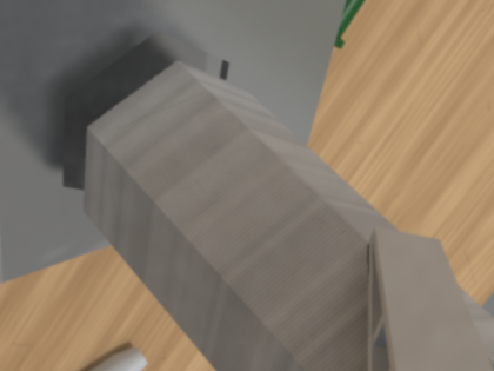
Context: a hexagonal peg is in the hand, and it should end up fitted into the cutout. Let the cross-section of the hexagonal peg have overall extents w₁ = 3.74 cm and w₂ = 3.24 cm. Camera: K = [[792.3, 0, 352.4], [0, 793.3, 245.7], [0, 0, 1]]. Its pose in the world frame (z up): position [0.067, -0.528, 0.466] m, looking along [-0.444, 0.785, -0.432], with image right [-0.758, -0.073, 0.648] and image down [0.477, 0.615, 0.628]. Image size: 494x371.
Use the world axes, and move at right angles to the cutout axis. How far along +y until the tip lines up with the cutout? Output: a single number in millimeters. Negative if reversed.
-0.9
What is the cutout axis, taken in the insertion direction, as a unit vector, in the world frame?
[0.00, 0.00, -1.00]
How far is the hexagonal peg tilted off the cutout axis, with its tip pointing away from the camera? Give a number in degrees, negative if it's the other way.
-0.7
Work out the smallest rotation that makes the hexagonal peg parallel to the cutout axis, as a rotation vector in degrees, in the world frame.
[1, 0, 0]
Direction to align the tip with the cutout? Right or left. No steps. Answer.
Right
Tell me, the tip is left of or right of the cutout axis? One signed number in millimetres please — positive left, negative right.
0.9
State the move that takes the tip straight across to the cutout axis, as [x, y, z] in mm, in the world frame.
[-0.5, -0.9, 0.0]
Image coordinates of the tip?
(162, 144)
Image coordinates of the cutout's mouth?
(148, 122)
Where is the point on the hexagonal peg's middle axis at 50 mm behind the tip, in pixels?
(335, 325)
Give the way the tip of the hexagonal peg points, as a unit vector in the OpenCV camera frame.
[-0.65, -0.63, 0.42]
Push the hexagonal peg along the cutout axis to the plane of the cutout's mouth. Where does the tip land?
(146, 127)
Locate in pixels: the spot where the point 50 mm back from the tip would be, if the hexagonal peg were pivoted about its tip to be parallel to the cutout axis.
(334, 325)
